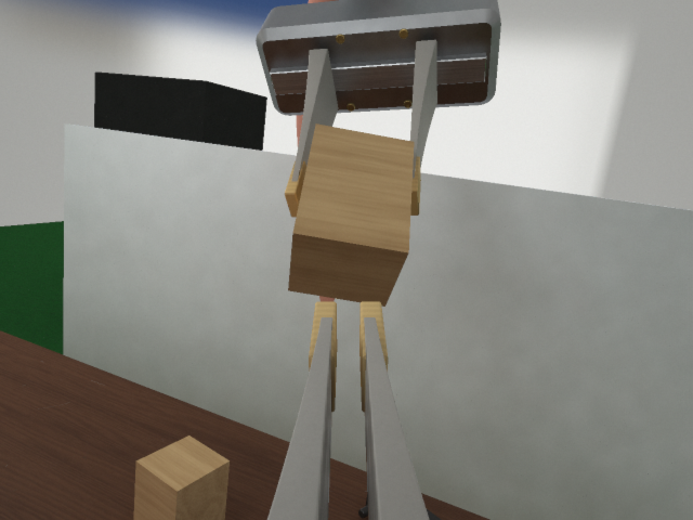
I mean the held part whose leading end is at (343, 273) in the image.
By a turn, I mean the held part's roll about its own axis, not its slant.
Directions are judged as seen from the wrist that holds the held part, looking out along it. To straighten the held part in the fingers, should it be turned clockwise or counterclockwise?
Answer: clockwise

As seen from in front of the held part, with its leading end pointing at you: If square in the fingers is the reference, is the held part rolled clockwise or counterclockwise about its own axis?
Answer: clockwise

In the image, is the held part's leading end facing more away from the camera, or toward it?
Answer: toward

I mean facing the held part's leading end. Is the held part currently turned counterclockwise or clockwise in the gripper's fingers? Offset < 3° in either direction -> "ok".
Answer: clockwise
